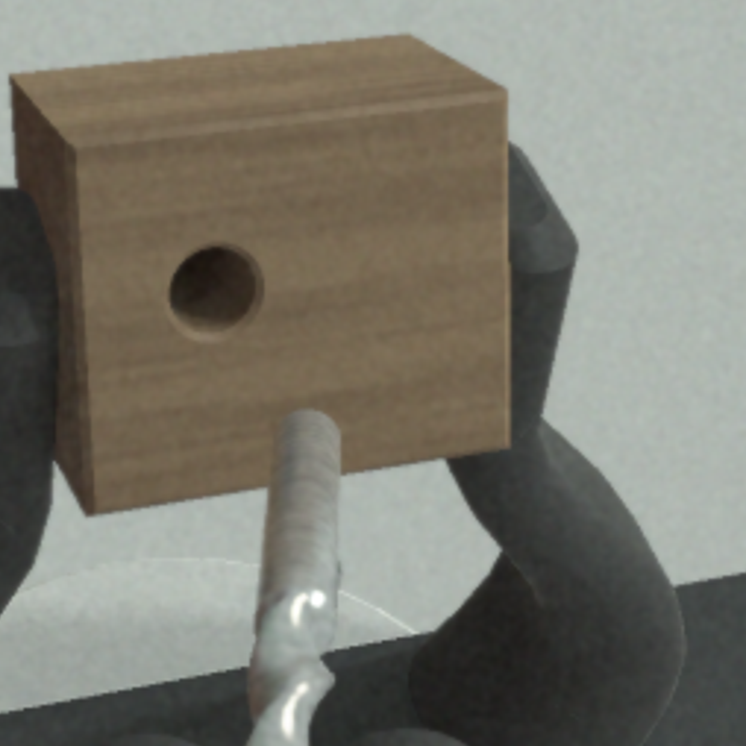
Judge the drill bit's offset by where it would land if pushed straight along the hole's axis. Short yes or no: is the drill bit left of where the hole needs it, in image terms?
No

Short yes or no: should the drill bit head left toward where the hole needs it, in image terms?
Yes

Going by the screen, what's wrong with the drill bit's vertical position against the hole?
It's low

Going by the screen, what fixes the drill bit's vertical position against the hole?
Bring it higher

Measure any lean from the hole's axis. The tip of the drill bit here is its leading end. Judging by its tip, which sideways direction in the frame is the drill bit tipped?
Right
